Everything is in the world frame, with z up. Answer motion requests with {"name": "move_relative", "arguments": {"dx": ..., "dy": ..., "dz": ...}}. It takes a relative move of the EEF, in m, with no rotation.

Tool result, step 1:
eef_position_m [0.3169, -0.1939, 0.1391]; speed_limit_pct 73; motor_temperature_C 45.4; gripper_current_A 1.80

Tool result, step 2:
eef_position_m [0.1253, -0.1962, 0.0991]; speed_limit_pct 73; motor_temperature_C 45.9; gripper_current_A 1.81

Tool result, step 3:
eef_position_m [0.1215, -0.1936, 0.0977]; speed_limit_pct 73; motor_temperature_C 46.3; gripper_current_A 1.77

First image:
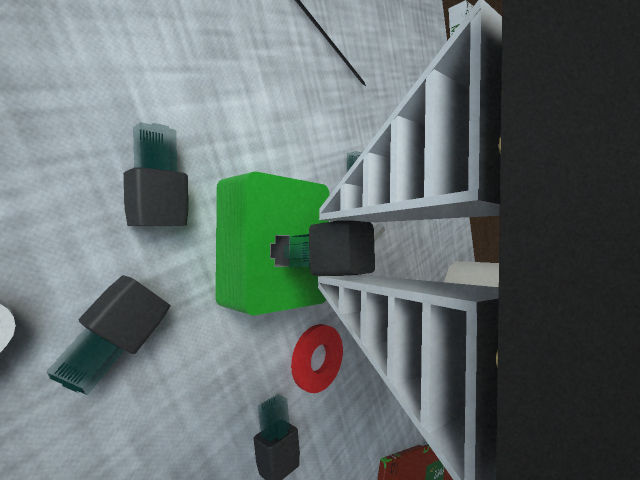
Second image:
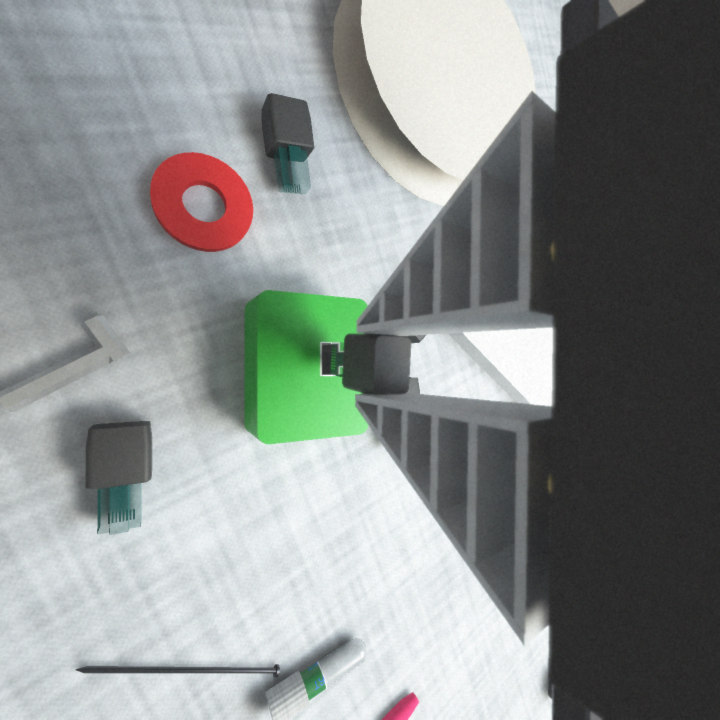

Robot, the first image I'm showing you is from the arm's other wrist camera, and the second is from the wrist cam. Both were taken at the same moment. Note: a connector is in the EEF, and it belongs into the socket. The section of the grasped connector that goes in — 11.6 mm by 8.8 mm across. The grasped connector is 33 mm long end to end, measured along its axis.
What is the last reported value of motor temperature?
46.3 C
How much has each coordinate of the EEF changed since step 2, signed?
[-0.0038, 0.0026, -0.0014]
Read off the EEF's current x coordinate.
0.1215
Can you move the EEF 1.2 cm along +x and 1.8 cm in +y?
{"name": "move_relative", "arguments": {"dx": 0.0120, "dy": 0.0180, "dz": 0.0000}}
